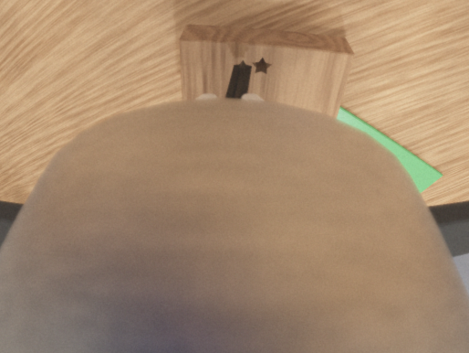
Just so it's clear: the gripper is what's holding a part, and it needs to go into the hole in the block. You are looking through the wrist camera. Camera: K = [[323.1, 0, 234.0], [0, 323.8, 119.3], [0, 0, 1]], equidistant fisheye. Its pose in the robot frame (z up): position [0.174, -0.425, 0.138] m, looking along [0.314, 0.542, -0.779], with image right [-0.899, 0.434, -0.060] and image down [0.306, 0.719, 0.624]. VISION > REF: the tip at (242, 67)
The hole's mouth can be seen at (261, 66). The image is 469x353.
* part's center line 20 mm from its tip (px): (237, 94)
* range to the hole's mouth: 13.8 cm
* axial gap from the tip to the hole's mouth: 5 mm
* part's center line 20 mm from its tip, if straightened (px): (240, 95)
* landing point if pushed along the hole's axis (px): (243, 61)
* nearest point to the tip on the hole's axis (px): (261, 72)
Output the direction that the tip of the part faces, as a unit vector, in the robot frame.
[-0.06, 0.03, -1.00]
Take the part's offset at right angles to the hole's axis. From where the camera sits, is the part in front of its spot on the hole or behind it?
in front
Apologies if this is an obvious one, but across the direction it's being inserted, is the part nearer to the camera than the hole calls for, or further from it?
nearer
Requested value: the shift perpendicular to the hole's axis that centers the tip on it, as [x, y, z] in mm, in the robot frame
[-6.2, 5.2, 0.0]
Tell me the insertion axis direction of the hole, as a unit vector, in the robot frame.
[0.00, 0.00, -1.00]
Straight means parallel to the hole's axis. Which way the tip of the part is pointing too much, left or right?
It points too much to the right.
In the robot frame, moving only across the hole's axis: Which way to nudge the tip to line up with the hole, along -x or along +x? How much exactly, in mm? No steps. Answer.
-x, 6 mm
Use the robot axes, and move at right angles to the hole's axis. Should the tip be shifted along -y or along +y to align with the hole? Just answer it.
+y
